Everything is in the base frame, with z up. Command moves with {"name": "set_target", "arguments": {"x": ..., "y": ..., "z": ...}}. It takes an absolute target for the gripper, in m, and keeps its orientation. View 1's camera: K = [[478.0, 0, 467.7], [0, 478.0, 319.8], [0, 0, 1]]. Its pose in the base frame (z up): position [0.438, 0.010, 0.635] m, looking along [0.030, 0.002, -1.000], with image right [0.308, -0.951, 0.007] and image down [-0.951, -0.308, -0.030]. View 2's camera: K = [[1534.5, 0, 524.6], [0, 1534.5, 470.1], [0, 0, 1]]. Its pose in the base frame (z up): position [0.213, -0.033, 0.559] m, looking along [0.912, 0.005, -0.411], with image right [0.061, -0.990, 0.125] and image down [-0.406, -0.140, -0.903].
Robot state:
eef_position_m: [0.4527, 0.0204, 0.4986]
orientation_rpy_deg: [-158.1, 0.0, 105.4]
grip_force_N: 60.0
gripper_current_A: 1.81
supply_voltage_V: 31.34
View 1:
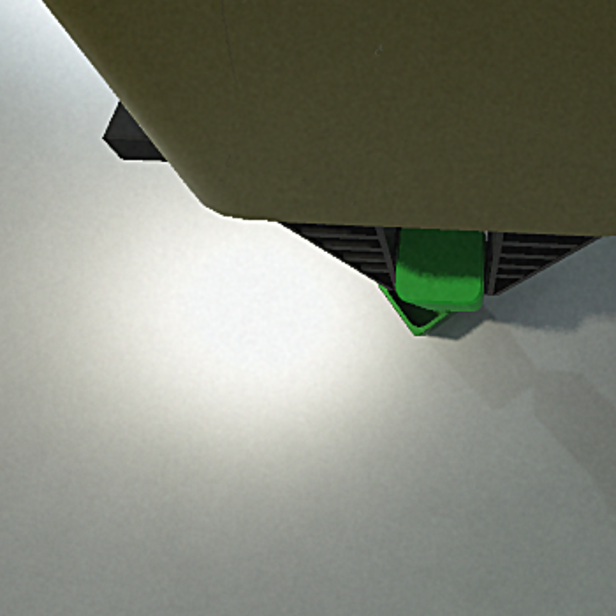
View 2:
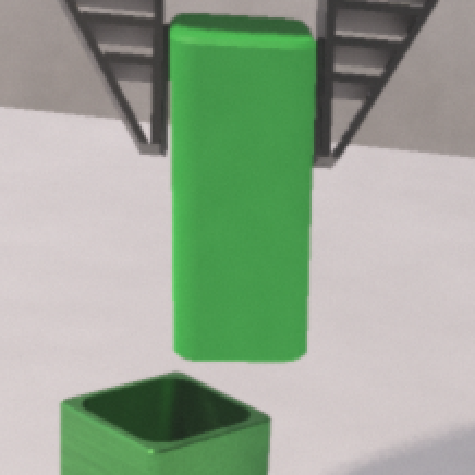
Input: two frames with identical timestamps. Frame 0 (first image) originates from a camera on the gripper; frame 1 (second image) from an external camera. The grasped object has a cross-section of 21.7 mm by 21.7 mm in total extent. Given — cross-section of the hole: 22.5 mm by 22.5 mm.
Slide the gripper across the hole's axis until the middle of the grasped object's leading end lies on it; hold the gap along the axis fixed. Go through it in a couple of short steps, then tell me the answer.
Now at [0.4527, 0.0204, 0.4986]
Move by [-0.0059, 0.0103, 0.0000]
x: 0.4527 - 0.0059 = 0.4468
y: 0.0204 + 0.0103 = 0.0307
z: 0.4986 + 0.0000 = 0.4986
Final answer: {"name": "set_target", "arguments": {"x": 0.4468, "y": 0.0307, "z": 0.4986}}
